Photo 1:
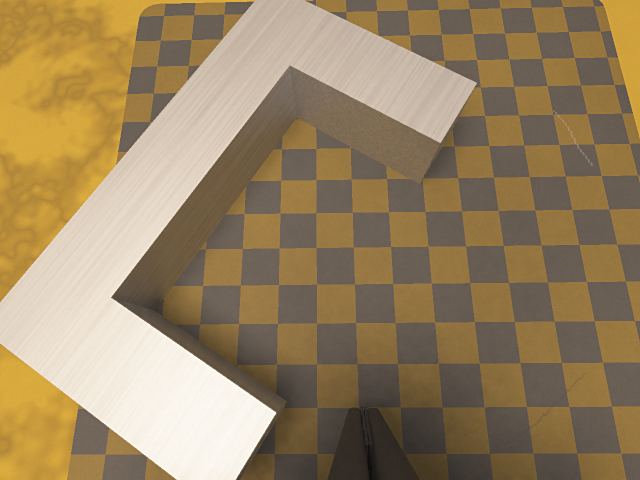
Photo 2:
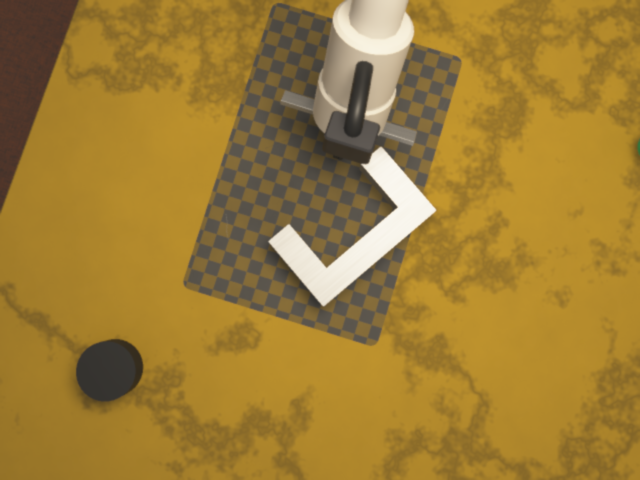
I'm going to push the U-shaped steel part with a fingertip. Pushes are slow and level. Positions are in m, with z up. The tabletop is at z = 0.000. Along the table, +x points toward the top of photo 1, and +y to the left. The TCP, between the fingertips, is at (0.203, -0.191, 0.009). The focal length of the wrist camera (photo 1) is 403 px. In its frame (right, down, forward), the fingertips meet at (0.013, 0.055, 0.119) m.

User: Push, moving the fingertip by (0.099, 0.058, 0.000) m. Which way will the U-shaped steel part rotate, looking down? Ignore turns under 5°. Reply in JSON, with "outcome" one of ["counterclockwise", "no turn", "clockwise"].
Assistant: {"outcome": "no turn"}

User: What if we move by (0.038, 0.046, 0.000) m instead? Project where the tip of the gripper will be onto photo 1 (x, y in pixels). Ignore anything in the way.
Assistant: (217, 298)

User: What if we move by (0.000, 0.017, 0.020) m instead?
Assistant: (302, 439)

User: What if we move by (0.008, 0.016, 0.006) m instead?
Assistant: (307, 399)

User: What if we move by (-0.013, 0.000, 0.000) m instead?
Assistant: (364, 476)
